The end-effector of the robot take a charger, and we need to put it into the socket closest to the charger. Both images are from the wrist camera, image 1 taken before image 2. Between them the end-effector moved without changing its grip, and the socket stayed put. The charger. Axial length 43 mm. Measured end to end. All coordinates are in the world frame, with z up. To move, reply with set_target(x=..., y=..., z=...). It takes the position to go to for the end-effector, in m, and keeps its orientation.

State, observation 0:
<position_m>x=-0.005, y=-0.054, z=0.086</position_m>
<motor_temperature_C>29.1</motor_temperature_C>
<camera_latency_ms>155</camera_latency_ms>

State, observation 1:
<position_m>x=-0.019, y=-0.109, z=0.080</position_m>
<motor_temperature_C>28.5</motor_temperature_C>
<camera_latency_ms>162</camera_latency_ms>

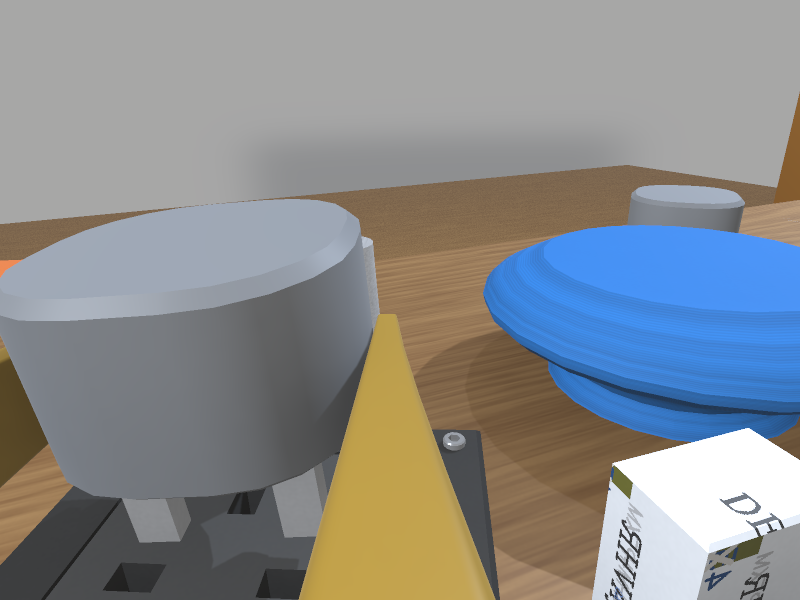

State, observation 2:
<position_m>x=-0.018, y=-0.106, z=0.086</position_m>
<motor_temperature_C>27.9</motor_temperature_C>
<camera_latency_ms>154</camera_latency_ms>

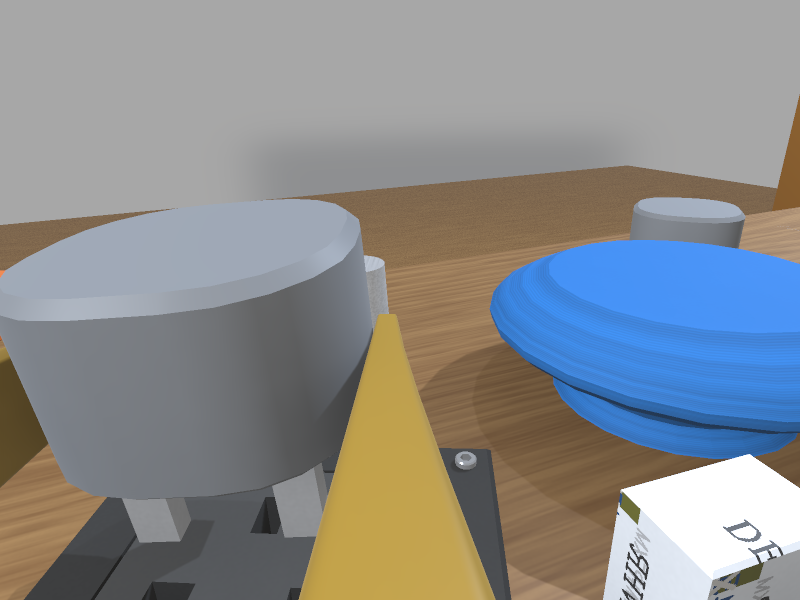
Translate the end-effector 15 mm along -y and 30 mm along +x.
set_target(x=0.012, y=-0.121, z=0.086)
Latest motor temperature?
27.9 C
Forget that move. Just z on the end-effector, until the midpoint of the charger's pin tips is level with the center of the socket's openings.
set_target(x=-0.018, y=-0.106, z=0.076)
